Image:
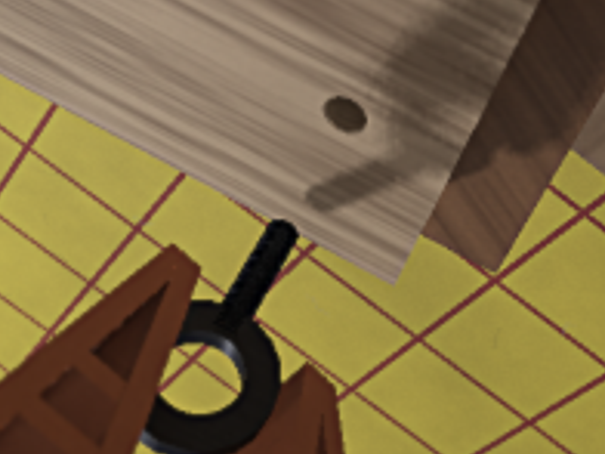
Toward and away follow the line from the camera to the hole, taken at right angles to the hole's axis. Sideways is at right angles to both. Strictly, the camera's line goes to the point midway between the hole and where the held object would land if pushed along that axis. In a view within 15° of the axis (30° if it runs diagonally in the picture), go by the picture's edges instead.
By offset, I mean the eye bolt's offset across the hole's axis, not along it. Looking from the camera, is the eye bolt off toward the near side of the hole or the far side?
Far side

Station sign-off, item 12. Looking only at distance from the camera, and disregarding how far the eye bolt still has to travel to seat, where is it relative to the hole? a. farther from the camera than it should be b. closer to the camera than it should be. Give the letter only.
a

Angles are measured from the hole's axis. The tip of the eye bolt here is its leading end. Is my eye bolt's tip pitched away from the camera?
Yes.
